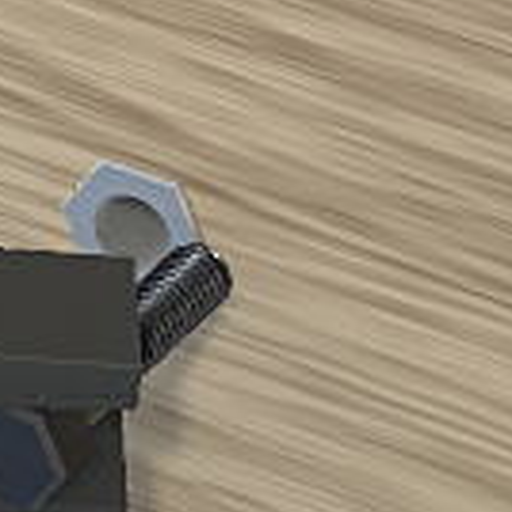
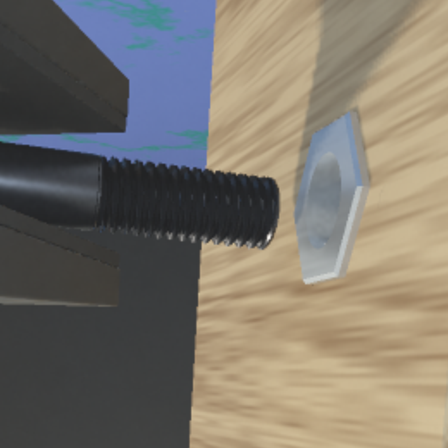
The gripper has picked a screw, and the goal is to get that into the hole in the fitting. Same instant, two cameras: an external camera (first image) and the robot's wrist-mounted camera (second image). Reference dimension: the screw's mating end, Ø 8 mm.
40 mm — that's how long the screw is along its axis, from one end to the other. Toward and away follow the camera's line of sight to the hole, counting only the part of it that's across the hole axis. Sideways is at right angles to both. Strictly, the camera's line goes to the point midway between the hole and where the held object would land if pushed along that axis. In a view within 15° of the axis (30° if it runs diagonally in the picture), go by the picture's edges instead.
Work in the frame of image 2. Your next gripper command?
Shift the screw 1.9 mm up in the image and 9.7 mm toward the camera. Then guide it straight in.
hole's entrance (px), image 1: x=132, y=233
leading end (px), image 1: x=201, y=272
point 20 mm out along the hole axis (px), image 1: x=38, y=322
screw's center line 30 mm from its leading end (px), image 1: x=53, y=410
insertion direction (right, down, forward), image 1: [0.60, -0.55, 0.58]
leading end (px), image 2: x=268, y=214
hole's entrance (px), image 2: x=322, y=201
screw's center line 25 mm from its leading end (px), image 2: x=39, y=186
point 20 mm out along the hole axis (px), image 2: x=127, y=180
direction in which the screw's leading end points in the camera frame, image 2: [0.96, 0.05, 0.26]
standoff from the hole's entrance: 2.5 mm
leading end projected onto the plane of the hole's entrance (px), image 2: x=289, y=216
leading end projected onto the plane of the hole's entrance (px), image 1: x=213, y=261
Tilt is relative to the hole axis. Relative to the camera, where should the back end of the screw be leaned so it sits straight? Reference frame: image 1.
Toward the camera
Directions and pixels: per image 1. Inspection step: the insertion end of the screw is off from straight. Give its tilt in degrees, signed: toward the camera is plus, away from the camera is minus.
2°
